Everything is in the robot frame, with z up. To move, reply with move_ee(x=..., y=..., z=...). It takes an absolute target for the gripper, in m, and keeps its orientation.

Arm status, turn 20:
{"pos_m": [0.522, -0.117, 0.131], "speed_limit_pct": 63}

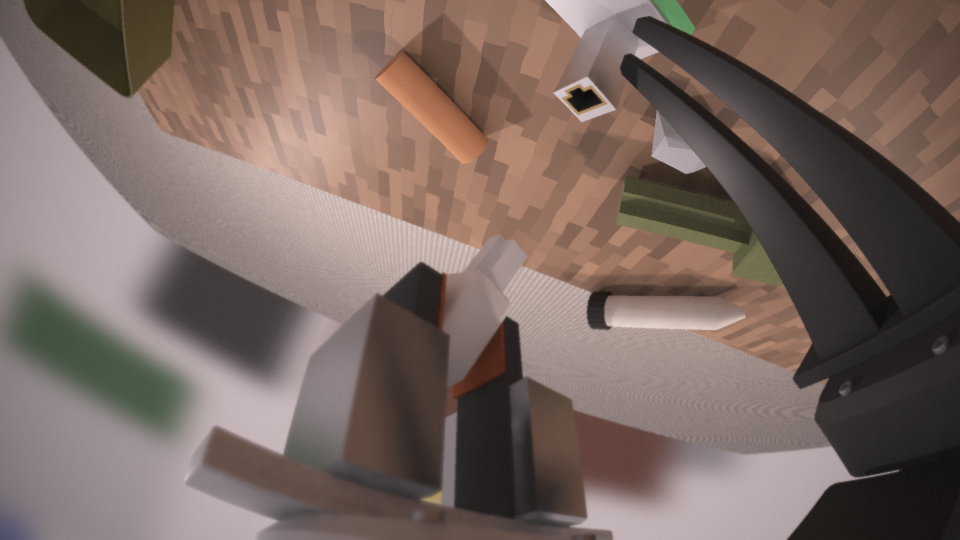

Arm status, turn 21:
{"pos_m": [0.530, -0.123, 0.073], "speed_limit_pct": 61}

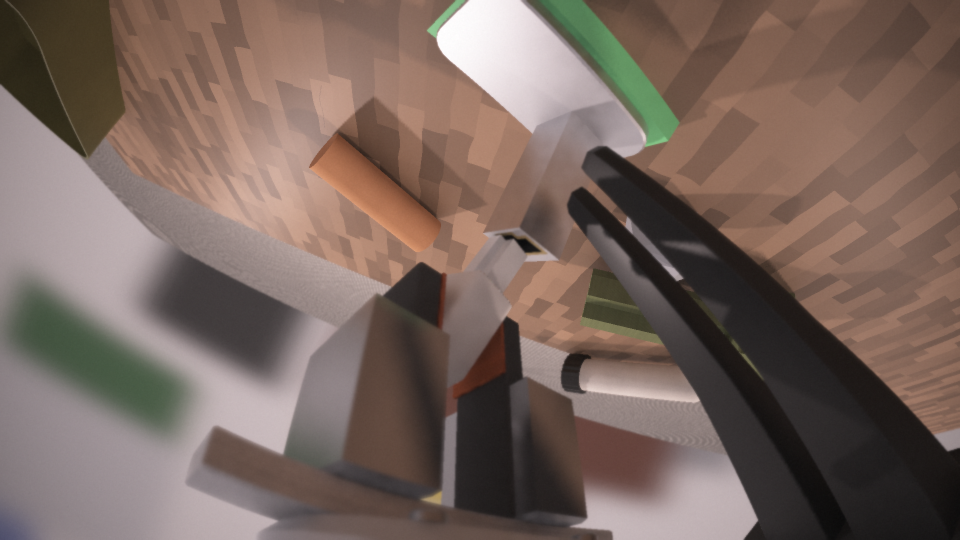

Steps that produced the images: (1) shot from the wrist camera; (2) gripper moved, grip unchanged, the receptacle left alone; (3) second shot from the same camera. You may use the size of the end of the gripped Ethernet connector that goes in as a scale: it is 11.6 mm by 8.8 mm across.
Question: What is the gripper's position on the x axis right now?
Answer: 0.530 m

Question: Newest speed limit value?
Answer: 61%

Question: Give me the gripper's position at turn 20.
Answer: [0.522, -0.117, 0.131]

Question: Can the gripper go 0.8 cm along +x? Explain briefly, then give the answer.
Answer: Now at [0.530, -0.123, 0.073]
Move by [0.008, 0.000, 0.000]
x: 0.530 + 0.008 = 0.538
y: -0.123 + 0.000 = -0.123
z: 0.073 + 0.000 = 0.073
=> move_ee(x=0.538, y=-0.123, z=0.073)
